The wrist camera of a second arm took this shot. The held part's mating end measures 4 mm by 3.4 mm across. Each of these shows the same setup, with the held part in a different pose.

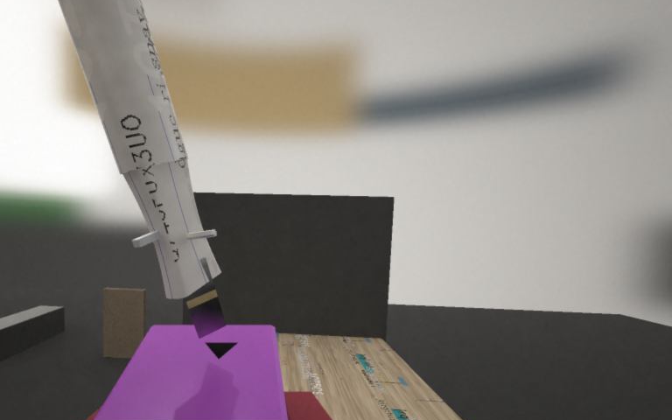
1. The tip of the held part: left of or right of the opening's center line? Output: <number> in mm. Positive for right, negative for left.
-1.4
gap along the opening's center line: 4.0 mm

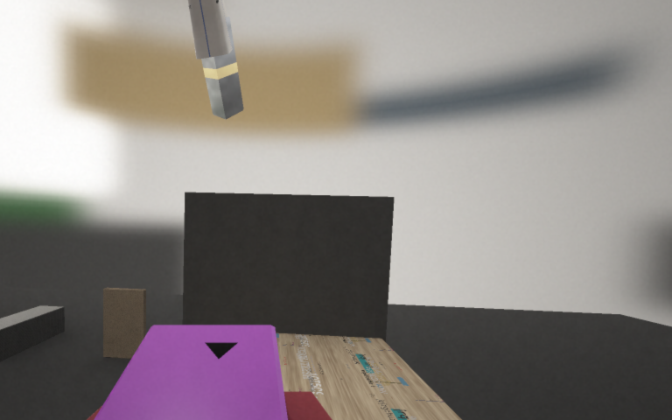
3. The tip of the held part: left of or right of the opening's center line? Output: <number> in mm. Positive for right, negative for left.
+1.6
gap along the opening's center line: 30.6 mm

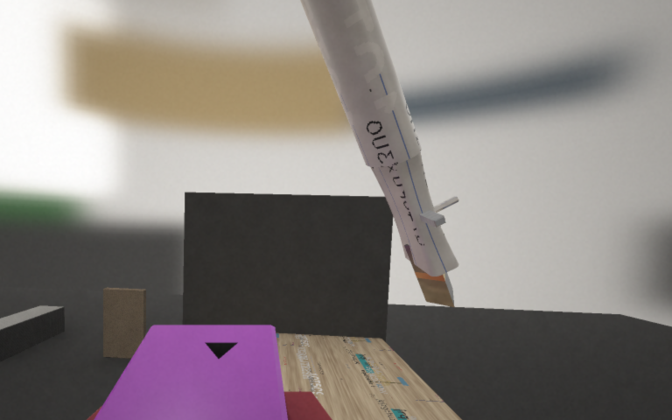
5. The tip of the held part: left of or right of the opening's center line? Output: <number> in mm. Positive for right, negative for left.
+29.5
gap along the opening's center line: 7.0 mm

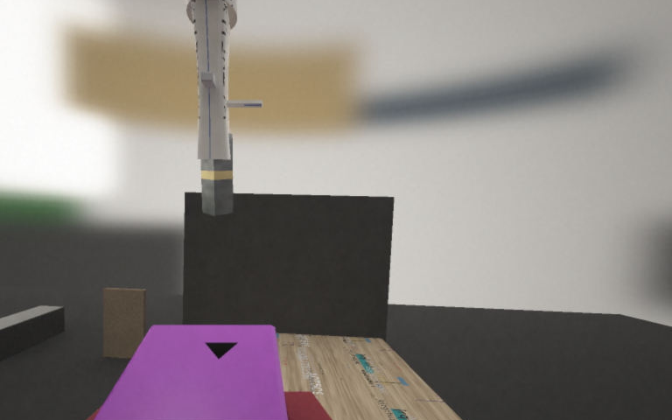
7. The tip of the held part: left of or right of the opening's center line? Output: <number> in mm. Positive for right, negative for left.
0.0
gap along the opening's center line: 18.8 mm

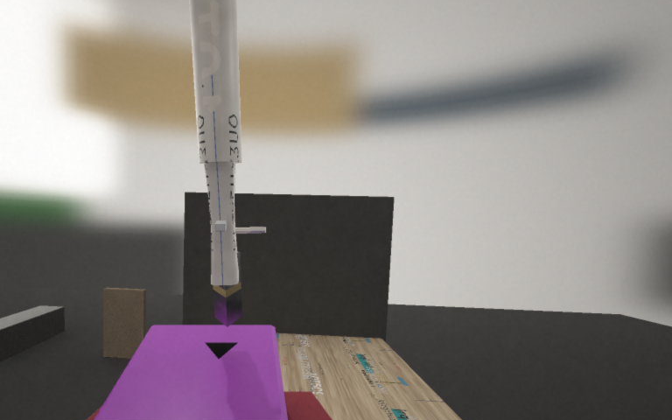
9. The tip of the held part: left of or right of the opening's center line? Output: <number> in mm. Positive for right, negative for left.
+1.1
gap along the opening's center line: 3.7 mm

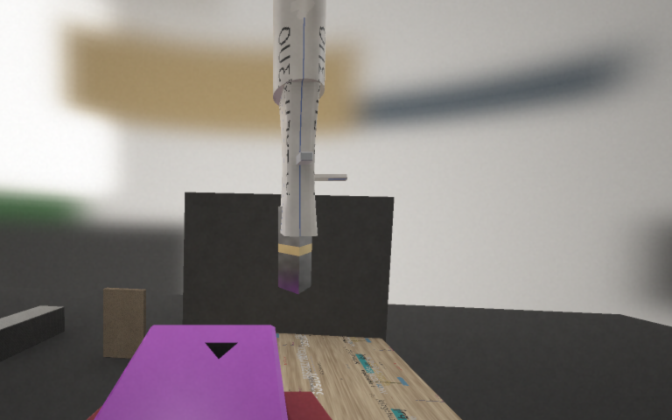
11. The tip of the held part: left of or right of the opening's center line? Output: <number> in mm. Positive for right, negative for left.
+9.5
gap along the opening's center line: 10.8 mm
